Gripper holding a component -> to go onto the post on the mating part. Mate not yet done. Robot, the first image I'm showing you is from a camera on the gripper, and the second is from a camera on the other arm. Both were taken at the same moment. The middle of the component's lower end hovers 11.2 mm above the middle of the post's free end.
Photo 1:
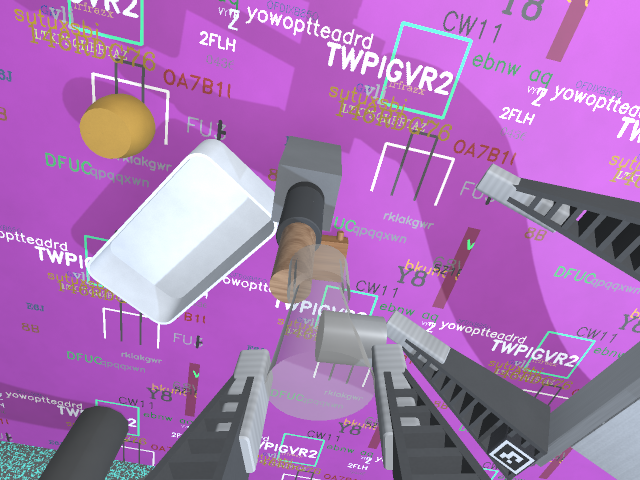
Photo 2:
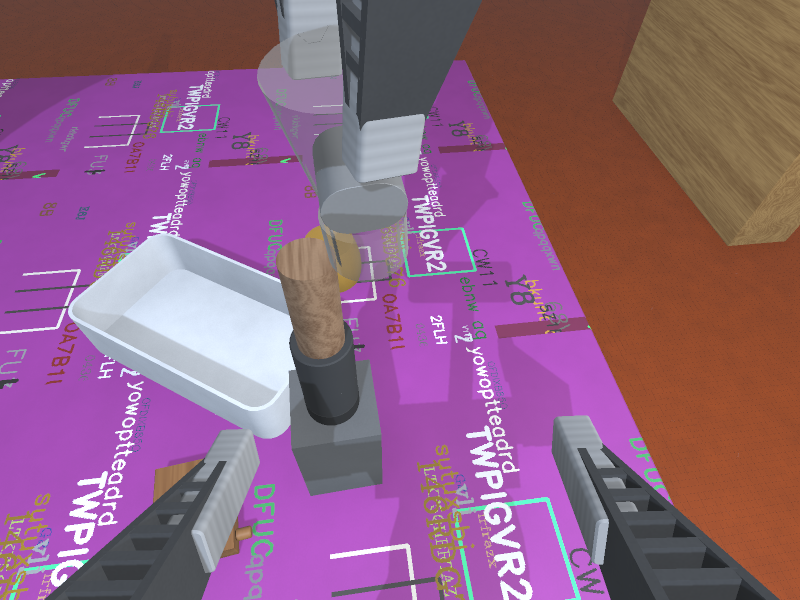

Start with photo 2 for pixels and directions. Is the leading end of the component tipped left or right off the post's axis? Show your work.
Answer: Leading end at (368, 250)
50 mm back along its center line: (346, 113)
If it were straight, that would be at (362, 103)
The difference has a component of 17.0 px left
At about 4.18 px/mm, that's 17.0 / 4.18 = 4.1 mm
Its rear end leans asin(4.1 / 50) = 5° that way, so its leading end points right
So: Right

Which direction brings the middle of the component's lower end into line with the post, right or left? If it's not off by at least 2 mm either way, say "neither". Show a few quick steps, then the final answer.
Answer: Leading end at (368, 250), post at (305, 258)
Gap along the axis ≈ 11.2 mm
Pushed straight on, it lands at (369, 273)
Its miss has a component of 61.4 px right
Scale that way ≈ 2.92 px/mm
Offset = 61.4 / 2.92 = 21.0 mm
So: Left

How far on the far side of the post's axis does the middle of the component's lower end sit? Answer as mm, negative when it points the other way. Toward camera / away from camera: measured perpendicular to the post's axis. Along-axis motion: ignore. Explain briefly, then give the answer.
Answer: Photo 2: leading end at (368, 250), post at (305, 258)
Photo 1: leading end at (318, 267), post at (290, 286)
Let g be the gap along the axis, d the offset away from photo 2's camera, and s the offset to the right in photo 2
s ≈ 21.0 mm
In photo 2 it looks -0.9 mm out along the axis: 0.7 g + 0.71 d - 0.06 s = -0.9
In photo 1 it looks 10.8 mm across the axis (right is positive): -1.0 d + 0.01 s = 10.8
Solving: g = 11.3 mm, d = -10.6 mm
So: -10.6

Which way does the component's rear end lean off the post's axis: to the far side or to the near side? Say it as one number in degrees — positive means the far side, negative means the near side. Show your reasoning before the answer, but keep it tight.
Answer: Leading end at (368, 250)
50 mm back along its center line: (346, 113)
If it were straight, that would be at (362, 103)
The difference has a component of 7.4 px to the near side
At about 2.23 px/mm, that's 7.4 / 2.23 = 3.3 mm
Its rear end leans asin(3.3 / 50) = 4° that way, so its leading end points to the far side
So: -4
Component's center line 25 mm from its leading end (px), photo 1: (319, 307)
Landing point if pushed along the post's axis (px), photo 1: (319, 254)
